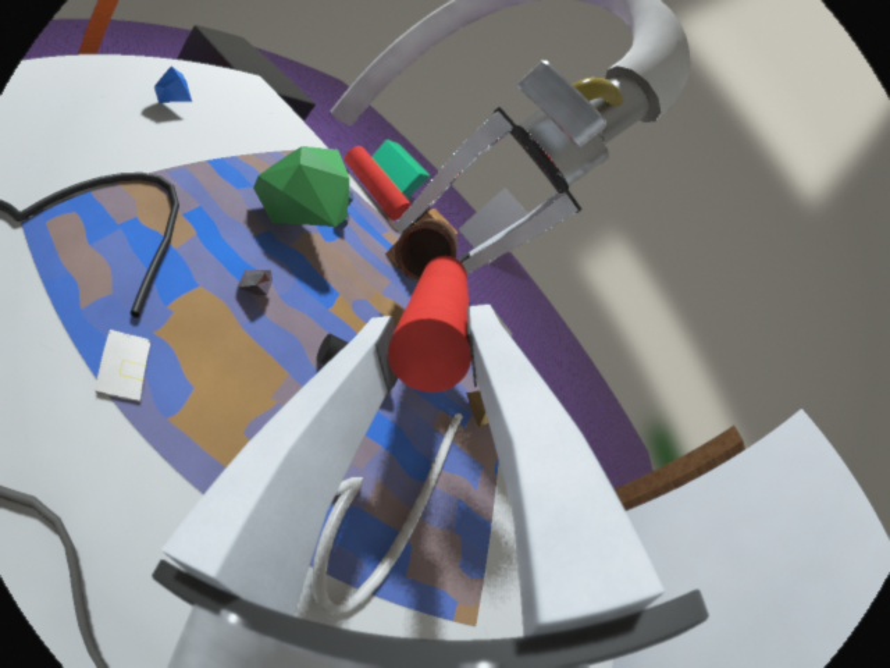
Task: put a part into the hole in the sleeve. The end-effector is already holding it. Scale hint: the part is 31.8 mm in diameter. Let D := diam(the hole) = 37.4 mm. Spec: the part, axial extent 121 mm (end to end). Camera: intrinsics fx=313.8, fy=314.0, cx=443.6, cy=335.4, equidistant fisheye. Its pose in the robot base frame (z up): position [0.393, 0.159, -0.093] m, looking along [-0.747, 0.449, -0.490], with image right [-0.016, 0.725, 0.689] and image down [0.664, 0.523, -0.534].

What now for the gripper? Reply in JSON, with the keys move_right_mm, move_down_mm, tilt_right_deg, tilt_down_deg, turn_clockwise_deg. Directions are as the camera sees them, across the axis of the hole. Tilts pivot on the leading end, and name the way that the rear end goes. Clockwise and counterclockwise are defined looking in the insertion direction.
{"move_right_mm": -14.5, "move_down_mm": -16.7, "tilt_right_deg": 0, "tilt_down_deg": 0, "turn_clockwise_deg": 0}
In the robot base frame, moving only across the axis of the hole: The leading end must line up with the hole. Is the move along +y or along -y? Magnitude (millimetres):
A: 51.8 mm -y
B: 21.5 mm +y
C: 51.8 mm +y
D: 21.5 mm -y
D
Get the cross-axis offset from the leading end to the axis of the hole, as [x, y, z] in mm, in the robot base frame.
[-5.3, -21.5, 1.4]
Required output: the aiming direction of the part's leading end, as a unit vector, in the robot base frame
[-0.96, 0.22, -0.18]
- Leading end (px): (445, 276)
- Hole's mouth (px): (425, 253)
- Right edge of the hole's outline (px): (451, 254)
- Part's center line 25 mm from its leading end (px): (443, 286)
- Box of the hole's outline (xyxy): [400, 228, 451, 278]
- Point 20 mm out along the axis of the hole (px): (422, 259)
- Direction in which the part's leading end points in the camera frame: [0.05, -0.42, 0.90]
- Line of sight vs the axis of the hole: 12 deg
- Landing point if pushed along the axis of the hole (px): (445, 276)
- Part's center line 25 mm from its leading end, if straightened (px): (443, 286)
